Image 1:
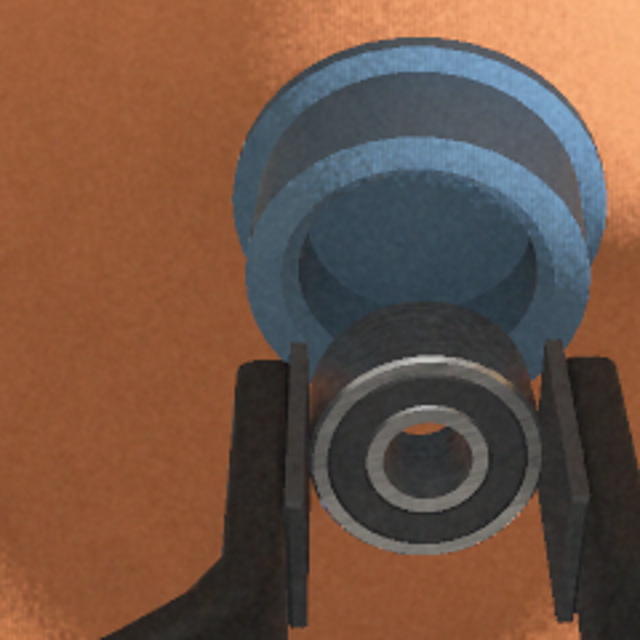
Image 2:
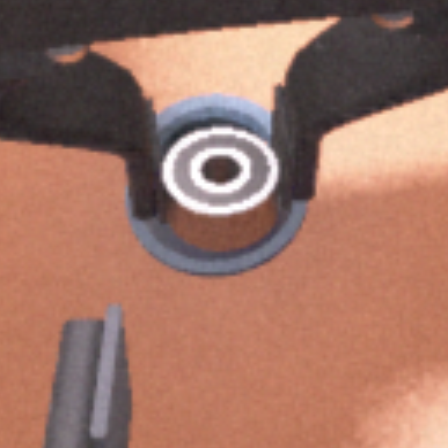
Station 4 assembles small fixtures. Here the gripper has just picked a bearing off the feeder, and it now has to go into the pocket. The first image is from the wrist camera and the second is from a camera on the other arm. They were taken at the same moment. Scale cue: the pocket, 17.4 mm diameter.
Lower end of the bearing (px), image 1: (420, 398)
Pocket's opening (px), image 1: (417, 284)
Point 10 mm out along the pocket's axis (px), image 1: (415, 375)
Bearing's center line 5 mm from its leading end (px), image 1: (425, 436)
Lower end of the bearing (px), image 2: (222, 207)
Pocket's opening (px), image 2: (211, 160)
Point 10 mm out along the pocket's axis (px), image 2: (206, 122)
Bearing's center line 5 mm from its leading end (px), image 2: (221, 184)
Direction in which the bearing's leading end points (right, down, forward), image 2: [-0.04, 0.69, 0.73]
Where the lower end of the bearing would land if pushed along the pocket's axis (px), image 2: (222, 212)
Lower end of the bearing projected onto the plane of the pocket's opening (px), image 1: (421, 384)
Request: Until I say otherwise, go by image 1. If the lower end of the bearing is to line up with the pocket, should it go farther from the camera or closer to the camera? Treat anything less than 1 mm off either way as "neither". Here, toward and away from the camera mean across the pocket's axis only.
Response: Closer
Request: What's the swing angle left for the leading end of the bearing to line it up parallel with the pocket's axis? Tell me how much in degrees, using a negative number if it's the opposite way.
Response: -4
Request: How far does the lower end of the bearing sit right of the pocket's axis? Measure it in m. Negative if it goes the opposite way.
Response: 0.000
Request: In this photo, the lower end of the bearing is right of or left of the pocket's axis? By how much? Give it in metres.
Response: 0.000 m
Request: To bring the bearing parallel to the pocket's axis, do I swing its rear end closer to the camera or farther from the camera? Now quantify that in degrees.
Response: 10 degrees farther
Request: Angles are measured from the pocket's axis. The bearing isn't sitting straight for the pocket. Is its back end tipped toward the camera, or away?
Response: Toward
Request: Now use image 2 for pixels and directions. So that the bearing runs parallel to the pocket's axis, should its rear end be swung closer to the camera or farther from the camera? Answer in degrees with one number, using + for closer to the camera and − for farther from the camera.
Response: +10
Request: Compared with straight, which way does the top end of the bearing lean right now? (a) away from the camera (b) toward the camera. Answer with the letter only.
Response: a
